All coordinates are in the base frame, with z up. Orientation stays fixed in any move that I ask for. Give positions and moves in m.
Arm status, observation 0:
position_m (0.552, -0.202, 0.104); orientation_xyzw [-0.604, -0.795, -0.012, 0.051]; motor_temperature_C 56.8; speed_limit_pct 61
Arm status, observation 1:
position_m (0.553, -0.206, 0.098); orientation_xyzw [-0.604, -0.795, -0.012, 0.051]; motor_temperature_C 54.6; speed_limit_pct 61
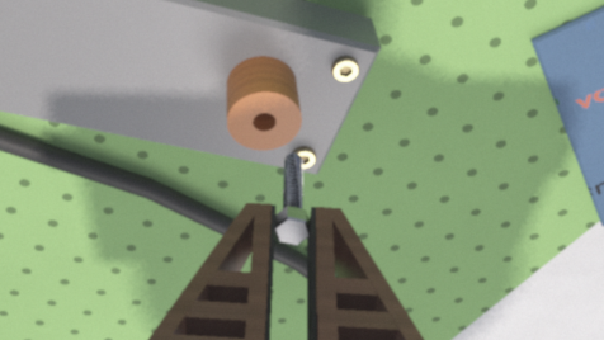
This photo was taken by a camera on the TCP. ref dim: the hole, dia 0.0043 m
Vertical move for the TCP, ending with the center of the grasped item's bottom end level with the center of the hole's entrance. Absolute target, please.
(0.553, -0.206, 0.082)

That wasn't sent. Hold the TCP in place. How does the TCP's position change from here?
(0.000, 0.000, 0.000)
